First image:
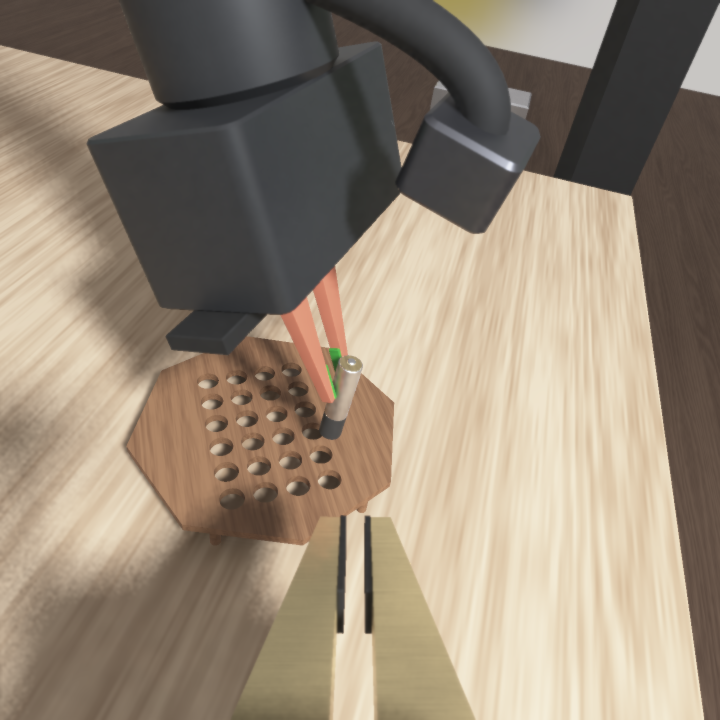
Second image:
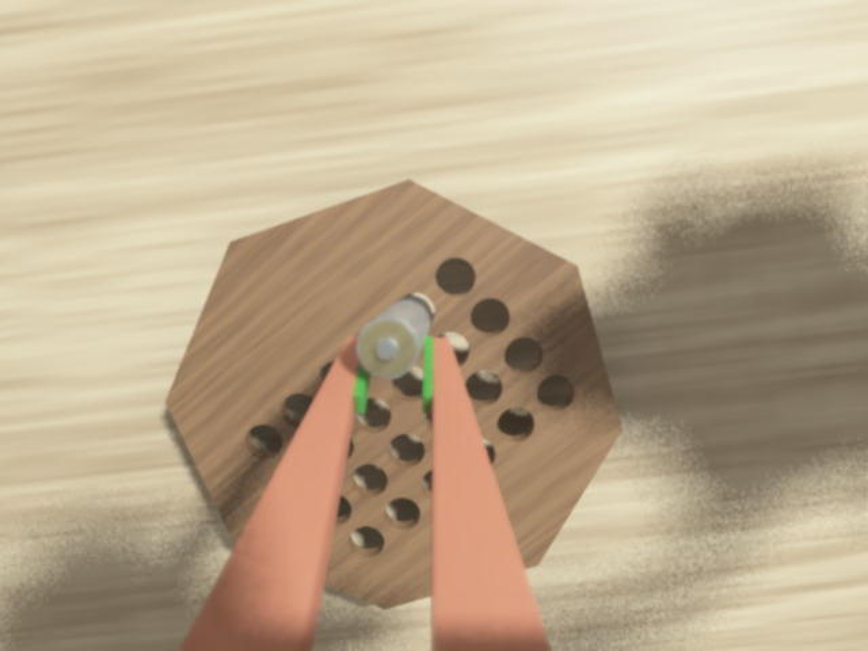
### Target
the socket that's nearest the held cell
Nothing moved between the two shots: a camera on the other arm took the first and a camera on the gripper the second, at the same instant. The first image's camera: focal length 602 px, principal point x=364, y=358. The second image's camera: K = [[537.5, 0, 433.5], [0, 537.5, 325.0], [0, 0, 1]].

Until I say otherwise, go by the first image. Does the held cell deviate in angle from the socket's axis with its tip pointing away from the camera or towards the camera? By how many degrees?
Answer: towards, 1.0°
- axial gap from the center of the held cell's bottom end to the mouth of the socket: 18.6 mm
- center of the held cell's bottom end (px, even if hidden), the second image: x=411, y=316
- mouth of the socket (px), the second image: x=414, y=312
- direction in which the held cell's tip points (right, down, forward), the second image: [0.05, -0.14, 0.99]
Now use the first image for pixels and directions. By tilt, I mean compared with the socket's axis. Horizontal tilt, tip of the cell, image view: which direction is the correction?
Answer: Right
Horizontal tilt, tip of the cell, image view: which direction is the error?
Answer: Left
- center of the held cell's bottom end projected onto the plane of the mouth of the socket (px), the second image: x=414, y=302
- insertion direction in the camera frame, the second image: [0.00, -0.23, 0.97]
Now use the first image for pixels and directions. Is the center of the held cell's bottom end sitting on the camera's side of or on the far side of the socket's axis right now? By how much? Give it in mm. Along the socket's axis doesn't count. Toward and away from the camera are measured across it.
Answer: camera's side, 0.8 mm
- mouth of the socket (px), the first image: x=320, y=454
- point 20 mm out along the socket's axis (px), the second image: x=412, y=329
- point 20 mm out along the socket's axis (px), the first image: x=324, y=427
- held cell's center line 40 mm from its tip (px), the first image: x=348, y=370
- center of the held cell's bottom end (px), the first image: x=330, y=431
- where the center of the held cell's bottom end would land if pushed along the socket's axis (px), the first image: x=326, y=456
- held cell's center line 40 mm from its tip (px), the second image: x=390, y=344
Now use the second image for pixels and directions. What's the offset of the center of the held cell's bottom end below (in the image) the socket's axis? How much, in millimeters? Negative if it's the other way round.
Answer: -3.0
